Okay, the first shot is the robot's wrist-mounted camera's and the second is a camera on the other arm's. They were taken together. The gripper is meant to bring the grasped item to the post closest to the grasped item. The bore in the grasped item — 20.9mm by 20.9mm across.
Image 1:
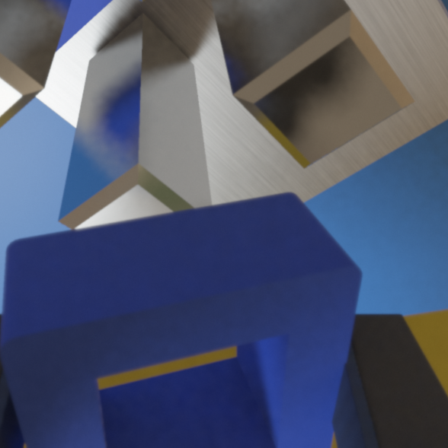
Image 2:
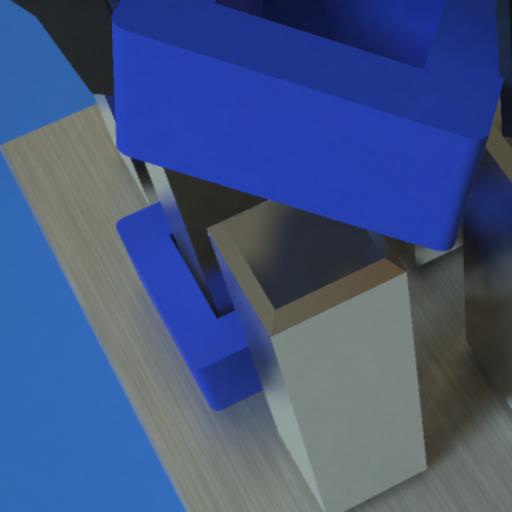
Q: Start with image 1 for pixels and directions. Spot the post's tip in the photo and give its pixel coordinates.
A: (136, 231)

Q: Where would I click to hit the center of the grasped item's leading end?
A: (166, 321)

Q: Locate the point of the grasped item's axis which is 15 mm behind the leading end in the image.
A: (197, 418)

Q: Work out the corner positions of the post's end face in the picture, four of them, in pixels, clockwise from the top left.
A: (72, 230), (137, 184), (199, 231), (136, 270)

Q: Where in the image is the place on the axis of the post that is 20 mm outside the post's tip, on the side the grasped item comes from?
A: (133, 334)

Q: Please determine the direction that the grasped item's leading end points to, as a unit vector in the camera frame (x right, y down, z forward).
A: [-0.25, -0.46, 0.85]

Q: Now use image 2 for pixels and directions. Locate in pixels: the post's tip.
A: (302, 240)

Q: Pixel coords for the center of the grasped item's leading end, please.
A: (326, 99)

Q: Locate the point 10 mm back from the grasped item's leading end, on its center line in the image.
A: (338, 21)

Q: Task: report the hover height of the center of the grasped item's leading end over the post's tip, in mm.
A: 20.9 mm

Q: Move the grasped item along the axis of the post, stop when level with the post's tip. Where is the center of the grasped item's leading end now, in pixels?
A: (346, 219)

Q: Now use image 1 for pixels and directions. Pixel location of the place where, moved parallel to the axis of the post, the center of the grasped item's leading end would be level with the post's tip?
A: (163, 212)

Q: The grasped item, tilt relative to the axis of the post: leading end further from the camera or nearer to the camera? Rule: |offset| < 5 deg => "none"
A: Further

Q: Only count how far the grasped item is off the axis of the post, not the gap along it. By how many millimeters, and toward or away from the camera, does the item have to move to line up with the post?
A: 4.5 mm away from the camera.

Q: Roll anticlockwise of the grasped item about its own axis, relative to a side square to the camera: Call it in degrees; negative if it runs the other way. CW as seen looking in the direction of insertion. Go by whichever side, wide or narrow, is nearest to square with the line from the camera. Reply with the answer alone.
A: -10

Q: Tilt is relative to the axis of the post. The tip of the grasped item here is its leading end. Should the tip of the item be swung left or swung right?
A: It should be swung right.

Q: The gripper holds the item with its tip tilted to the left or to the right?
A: The tip is tilted to the left.

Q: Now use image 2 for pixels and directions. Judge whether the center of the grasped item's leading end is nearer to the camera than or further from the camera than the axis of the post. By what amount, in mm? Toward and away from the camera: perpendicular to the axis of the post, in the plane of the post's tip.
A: Further, 2.1 mm
